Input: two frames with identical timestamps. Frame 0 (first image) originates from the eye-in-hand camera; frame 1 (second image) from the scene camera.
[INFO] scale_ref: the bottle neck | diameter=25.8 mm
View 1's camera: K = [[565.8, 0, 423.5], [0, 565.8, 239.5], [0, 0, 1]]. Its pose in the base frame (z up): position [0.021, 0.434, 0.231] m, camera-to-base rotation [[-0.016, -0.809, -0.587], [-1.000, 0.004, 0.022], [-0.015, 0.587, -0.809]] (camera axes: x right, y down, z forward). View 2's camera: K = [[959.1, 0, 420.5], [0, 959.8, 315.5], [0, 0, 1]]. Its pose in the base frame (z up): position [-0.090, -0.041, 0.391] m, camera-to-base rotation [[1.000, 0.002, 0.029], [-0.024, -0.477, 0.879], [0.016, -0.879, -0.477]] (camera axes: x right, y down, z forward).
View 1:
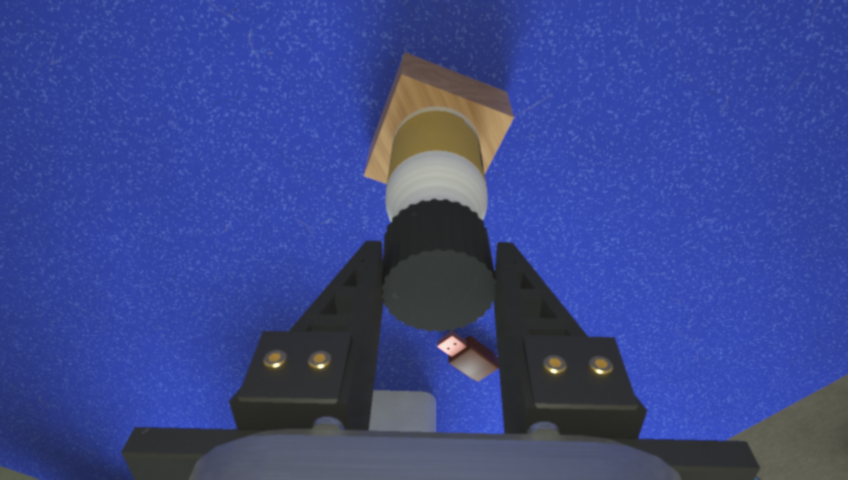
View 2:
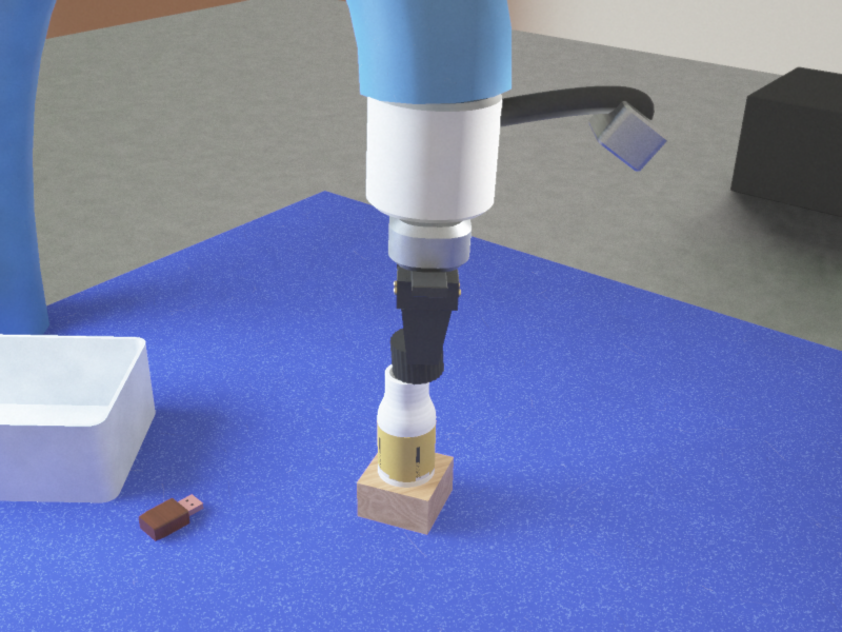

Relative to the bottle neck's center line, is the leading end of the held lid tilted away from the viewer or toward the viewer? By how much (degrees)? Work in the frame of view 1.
3.7° toward
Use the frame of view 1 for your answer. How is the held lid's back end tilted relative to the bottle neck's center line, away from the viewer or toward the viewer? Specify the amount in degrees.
3.7° away
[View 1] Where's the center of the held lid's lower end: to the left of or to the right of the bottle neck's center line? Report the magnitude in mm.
0.2 mm left
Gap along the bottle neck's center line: 1.3 mm
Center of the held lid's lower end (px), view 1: (436, 241)
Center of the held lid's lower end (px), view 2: (418, 369)
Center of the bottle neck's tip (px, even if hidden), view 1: (436, 255)
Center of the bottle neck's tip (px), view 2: (407, 371)
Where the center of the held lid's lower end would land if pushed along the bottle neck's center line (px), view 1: (436, 238)
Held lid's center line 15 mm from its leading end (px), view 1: (438, 276)
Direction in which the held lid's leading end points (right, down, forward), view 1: [-0.02, -0.64, 0.77]
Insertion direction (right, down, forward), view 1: [0.02, -0.59, 0.81]
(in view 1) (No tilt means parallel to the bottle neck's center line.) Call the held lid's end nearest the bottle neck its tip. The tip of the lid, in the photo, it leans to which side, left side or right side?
left
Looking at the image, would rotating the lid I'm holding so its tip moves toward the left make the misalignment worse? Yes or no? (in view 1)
Yes
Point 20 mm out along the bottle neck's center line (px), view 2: (407, 342)
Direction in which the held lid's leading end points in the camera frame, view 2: [0.05, 0.86, 0.51]
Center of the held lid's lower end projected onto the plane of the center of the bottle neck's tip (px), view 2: (418, 371)
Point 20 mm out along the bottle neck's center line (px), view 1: (436, 300)
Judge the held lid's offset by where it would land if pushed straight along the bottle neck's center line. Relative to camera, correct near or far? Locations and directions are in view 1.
Far
